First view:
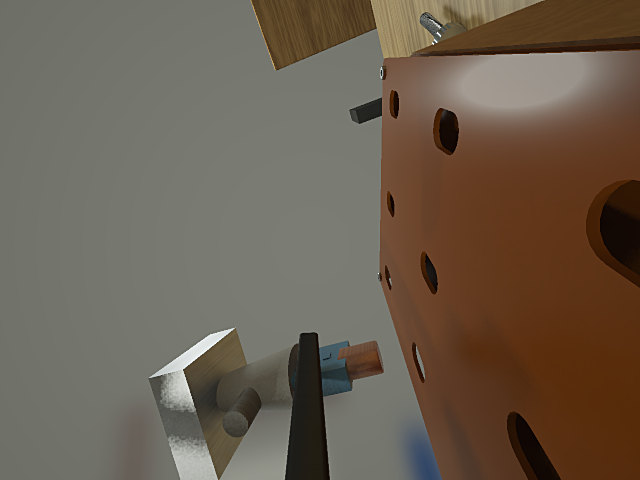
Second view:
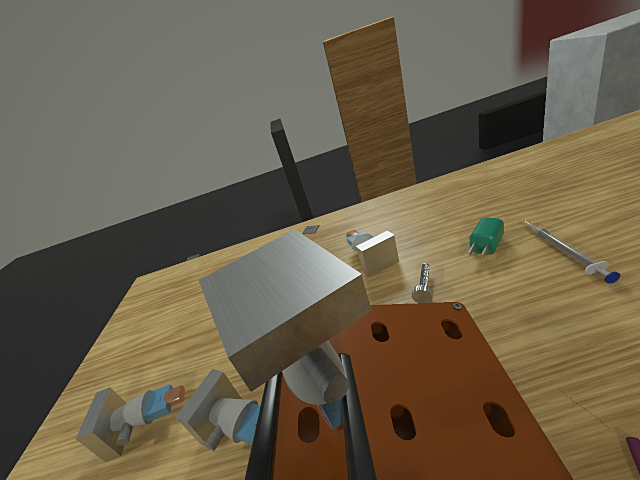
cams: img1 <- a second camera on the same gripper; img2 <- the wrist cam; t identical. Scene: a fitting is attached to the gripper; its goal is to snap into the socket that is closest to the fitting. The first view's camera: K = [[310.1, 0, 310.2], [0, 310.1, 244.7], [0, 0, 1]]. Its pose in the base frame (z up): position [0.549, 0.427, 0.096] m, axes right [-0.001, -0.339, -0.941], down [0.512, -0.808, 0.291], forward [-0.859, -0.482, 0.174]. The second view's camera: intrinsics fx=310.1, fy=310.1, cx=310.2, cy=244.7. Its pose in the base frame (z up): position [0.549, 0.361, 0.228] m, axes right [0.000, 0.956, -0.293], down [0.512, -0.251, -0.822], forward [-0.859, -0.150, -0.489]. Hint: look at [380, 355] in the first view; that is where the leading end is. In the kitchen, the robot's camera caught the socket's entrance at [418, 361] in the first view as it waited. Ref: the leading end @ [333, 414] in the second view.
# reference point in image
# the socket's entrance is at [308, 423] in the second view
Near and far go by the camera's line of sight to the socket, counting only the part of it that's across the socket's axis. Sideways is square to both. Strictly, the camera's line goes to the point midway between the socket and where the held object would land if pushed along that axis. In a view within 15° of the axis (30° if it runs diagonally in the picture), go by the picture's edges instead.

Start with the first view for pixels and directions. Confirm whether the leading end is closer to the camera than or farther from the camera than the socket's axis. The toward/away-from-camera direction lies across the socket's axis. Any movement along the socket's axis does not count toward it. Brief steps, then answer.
The first view: leading end at [380, 355], socket at [418, 361]
The second view: leading end at [333, 414], socket at [308, 423]
Let g be the gap along the axis, d the offset away from the first view's camera, and s the offset downward in the first view
s ≈ -3.0 mm
In the first view it looks 12.6 mm out along the axis: 0.97 g + 0.23 d = 12.6
In the second view it looks 10.9 mm across the axis (right is positive): -0.72 d - 0.7 s = 10.9
Solving: g = 15.9 mm, d = -12.2 mm
Answer: Closer

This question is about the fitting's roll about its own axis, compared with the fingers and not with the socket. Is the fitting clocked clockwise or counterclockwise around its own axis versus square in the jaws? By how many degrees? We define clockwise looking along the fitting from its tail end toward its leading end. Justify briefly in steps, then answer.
Across its leading end, its midline runs from [376, 344] to [383, 367]
Square in the fingers, that would run from [377, 348] to [382, 363]
So it's rolled about 29° counterclockwise
Answer: Counterclockwise, 29°

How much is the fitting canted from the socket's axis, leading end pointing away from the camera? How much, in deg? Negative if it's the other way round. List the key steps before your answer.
If it were straight, the fitting would be seen about 83° from end-on
It's seen about 94° from end-on
Its tail end leans 94 - 83 = 11° farther from the camera, so its leading end points closer to the camera
Answer: -11

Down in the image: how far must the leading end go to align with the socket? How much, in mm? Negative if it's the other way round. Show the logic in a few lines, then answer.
Leading end at [380, 355], socket at [418, 361]
Gap along the axis ≈ 15.9 mm
Pushed straight in, it lands at [424, 352]
Its miss has a component of 8.6 px up in the image
Scale that way ≈ 2.88 px/mm
Offset = 8.6 / 2.88 = 3.0 mm
Answer: 3.0

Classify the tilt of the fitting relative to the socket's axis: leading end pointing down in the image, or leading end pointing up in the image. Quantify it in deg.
Up, 9°

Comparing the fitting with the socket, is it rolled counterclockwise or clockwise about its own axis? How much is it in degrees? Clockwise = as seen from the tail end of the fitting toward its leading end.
Counterclockwise, 29°
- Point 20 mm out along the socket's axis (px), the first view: [366, 365]
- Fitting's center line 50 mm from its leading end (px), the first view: [254, 385]
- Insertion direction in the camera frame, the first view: [1.00, -0.09, -0.05]
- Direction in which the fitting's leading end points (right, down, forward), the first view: [0.94, -0.29, -0.18]
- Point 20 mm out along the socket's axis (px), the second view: [306, 397]
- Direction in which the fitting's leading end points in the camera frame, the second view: [0.30, 0.82, 0.49]
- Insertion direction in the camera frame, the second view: [0.05, 0.86, 0.51]
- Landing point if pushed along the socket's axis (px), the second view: [334, 435]

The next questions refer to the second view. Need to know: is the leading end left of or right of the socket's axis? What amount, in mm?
Right, 11.3 mm

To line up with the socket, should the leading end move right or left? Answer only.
Left
